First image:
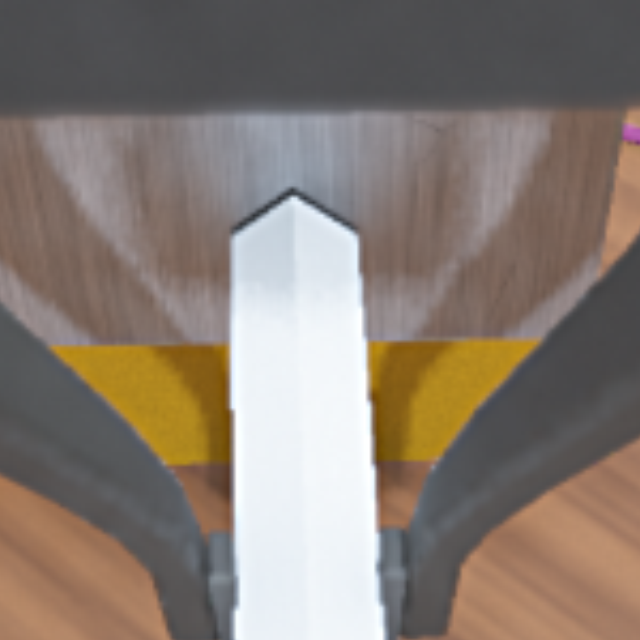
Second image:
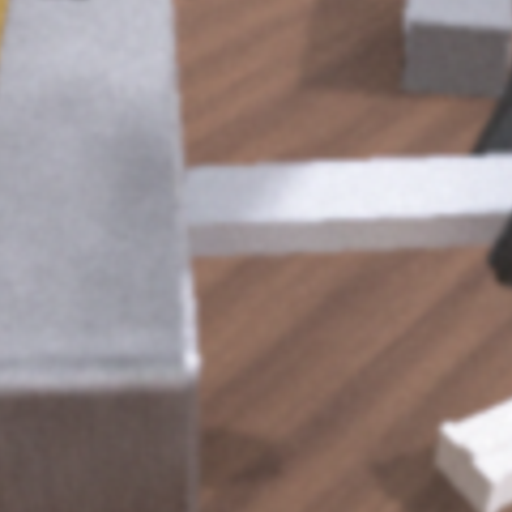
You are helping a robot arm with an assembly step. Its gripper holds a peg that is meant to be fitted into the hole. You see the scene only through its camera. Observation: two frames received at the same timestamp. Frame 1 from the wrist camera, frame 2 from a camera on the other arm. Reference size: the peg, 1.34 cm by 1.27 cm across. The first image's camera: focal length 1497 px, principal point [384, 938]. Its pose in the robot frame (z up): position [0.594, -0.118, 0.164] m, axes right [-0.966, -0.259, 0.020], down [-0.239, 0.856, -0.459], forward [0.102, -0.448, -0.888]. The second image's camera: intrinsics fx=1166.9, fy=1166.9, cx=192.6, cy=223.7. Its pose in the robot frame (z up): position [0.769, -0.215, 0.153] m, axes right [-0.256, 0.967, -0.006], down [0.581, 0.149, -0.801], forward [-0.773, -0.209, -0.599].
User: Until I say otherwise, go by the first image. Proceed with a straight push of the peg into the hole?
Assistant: Yes. It's lined up and straight, so slide it straight in.
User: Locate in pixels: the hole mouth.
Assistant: [294, 246]
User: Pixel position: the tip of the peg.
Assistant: [295, 253]
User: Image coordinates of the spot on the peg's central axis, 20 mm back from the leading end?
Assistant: [300, 386]
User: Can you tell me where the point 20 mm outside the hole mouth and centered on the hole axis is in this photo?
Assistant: [297, 378]
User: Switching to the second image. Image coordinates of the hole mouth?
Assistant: [177, 208]
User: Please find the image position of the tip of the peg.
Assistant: [185, 208]
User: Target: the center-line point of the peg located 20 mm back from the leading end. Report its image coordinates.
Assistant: [322, 203]
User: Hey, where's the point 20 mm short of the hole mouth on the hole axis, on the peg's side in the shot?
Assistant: [315, 204]
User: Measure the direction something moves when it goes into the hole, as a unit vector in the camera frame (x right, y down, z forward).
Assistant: [-1.00, 0.03, -0.03]
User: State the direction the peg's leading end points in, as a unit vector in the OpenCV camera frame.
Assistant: [-1.00, 0.04, -0.04]
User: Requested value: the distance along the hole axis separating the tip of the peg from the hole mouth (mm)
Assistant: 1
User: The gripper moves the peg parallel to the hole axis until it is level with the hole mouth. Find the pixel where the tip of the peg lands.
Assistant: [177, 208]
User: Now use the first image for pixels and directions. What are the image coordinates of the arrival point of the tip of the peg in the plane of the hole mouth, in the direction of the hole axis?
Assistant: [295, 247]
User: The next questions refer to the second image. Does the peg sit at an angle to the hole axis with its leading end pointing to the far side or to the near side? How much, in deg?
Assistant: 0 degrees
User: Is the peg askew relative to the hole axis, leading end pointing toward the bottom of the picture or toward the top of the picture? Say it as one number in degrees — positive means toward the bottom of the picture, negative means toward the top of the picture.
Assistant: 0
